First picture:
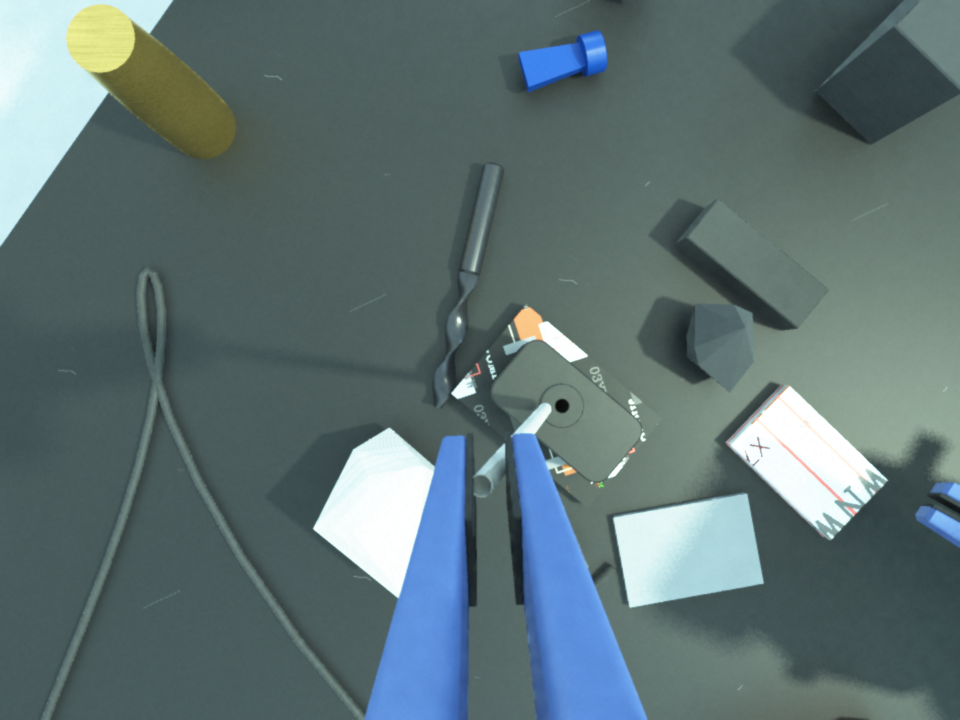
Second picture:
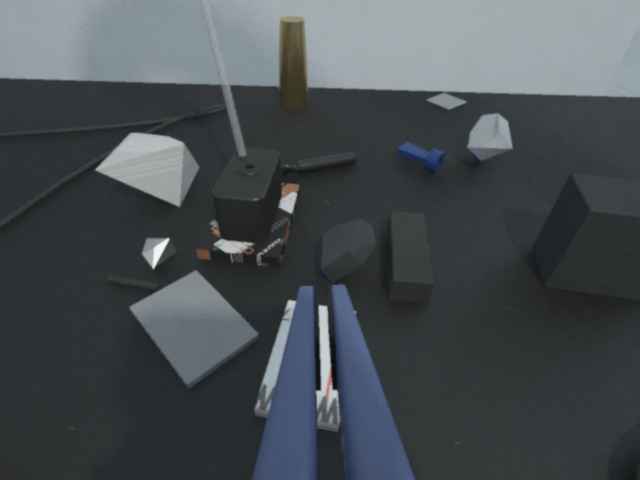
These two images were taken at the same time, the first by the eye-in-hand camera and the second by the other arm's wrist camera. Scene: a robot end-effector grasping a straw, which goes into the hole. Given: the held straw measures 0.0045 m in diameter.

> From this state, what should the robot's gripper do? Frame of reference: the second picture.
Tilt the straw's rear end 7° right and 9° closer to the camera, pivoting on its tip. Shift the straw 0.3 cm right and 0.6 cm closer to the camera. Then guide it straight in.
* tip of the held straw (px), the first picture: (545, 408)
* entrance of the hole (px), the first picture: (562, 406)
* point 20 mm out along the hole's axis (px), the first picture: (569, 409)
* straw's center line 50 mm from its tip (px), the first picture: (528, 429)
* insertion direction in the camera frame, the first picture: [0.00, 0.01, 1.00]
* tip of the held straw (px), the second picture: (242, 155)
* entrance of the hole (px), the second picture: (249, 166)
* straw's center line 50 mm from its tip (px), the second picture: (220, 67)
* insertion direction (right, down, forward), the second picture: [-0.02, 0.75, 0.66]
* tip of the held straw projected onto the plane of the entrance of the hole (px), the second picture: (243, 162)
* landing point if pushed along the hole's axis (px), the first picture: (543, 408)
